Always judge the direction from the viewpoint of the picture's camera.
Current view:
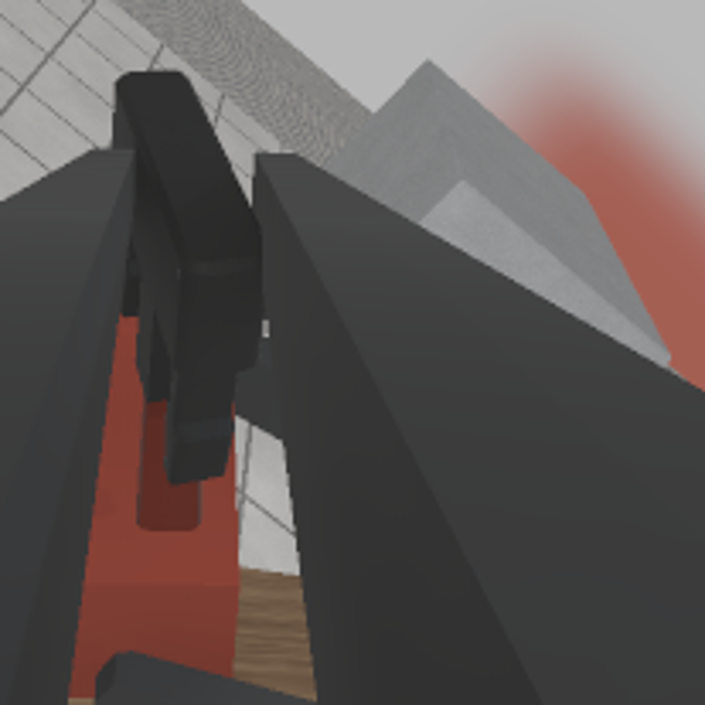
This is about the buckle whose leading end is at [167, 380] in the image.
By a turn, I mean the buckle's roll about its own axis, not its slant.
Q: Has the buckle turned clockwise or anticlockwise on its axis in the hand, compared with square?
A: Anticlockwise
